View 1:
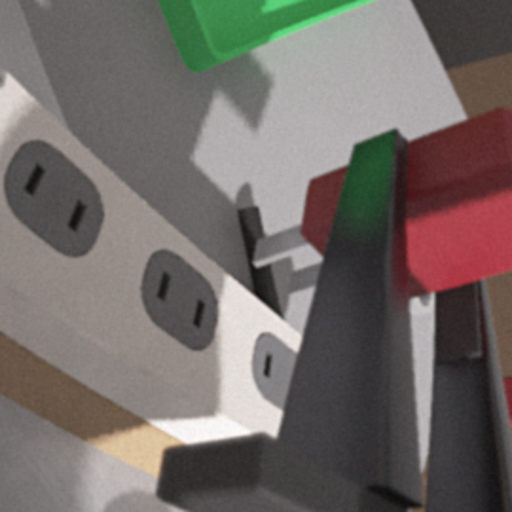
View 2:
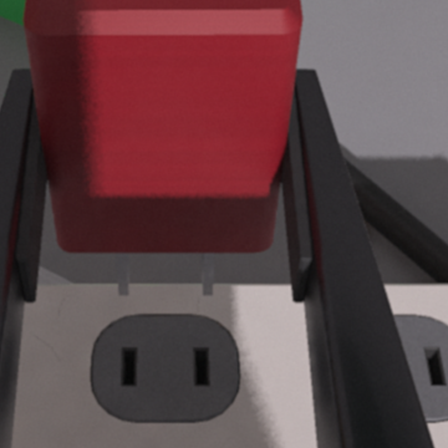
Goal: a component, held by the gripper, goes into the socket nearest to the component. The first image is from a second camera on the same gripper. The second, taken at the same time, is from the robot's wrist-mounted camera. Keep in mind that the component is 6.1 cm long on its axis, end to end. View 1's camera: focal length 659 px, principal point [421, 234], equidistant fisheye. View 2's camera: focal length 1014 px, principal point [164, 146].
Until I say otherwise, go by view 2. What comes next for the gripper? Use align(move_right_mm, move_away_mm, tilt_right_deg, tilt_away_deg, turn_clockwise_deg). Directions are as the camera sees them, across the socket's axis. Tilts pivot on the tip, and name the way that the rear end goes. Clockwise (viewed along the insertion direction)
align(-0.1, 0.0, 0, 0, 0)
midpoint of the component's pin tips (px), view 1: [273, 269]
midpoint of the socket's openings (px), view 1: [182, 300]
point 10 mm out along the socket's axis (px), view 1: [211, 290]
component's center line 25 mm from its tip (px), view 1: [372, 236]
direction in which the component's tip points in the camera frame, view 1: [-0.89, 0.29, 0.35]
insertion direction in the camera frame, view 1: [-0.89, 0.29, 0.35]
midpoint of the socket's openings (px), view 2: [165, 366]
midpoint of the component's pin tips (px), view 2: [165, 279]
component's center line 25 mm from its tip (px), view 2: [164, 179]
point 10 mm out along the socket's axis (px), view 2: [165, 338]
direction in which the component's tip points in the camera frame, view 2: [0.01, 0.64, 0.77]
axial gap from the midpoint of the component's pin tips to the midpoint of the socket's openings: 28 mm
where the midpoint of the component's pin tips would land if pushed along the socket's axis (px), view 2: [165, 366]
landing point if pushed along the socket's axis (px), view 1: [182, 300]
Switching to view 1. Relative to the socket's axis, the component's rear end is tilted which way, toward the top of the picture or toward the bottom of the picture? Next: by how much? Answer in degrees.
0 degrees
